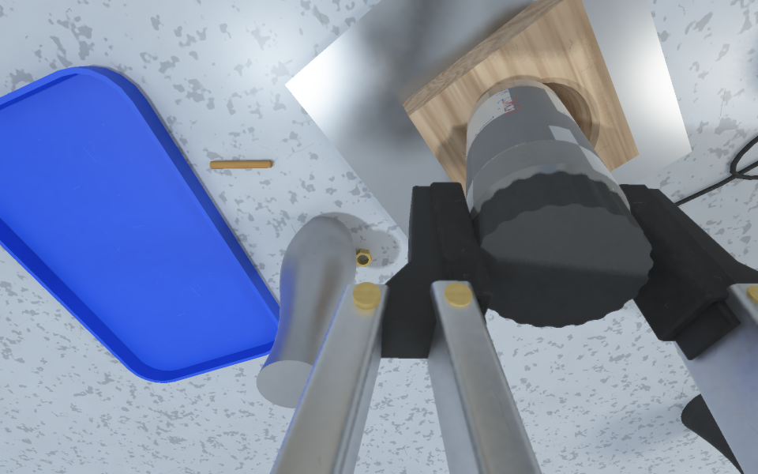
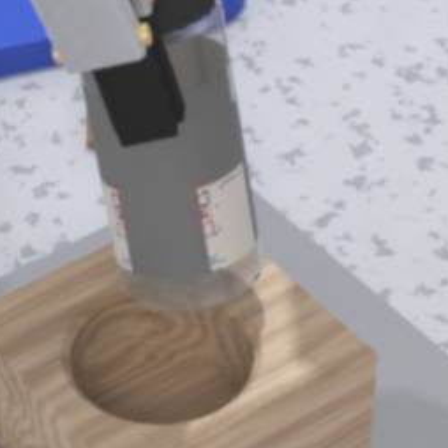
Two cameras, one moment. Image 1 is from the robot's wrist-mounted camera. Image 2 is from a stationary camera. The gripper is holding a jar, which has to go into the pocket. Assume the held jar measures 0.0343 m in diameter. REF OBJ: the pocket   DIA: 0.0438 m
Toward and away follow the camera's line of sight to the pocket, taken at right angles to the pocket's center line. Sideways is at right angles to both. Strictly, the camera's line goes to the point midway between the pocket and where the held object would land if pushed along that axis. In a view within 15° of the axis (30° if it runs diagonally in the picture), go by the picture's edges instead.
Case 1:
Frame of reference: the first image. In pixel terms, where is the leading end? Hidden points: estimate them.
(513, 126)

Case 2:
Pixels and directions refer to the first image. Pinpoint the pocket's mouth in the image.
(540, 140)

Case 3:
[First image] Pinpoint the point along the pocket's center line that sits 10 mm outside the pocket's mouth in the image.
(551, 146)

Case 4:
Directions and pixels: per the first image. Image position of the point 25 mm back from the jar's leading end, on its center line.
(520, 153)

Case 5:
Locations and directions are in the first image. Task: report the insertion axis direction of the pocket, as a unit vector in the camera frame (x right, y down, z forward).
[-0.02, -0.48, 0.88]

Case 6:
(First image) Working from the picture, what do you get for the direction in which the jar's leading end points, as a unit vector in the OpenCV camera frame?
[0.20, -0.60, 0.78]

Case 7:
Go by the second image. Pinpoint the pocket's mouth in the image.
(161, 351)

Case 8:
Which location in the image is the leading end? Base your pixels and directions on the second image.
(193, 279)

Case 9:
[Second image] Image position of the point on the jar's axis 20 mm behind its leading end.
(180, 207)

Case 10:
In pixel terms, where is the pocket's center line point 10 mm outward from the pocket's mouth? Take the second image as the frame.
(161, 320)

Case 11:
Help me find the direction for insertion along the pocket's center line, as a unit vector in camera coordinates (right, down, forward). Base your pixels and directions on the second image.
[-0.03, 0.75, 0.66]

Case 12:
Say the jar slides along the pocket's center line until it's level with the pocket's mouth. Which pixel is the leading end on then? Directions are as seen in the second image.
(193, 305)

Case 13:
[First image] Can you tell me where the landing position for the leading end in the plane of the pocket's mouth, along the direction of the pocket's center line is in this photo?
(505, 121)

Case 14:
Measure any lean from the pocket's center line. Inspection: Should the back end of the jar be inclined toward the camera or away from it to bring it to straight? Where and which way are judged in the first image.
The back end should be inclined 7° away from the camera.

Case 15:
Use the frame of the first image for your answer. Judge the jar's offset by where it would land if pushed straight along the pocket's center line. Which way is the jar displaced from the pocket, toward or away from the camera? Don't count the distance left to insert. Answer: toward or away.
toward

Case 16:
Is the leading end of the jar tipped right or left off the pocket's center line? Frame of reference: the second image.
Right
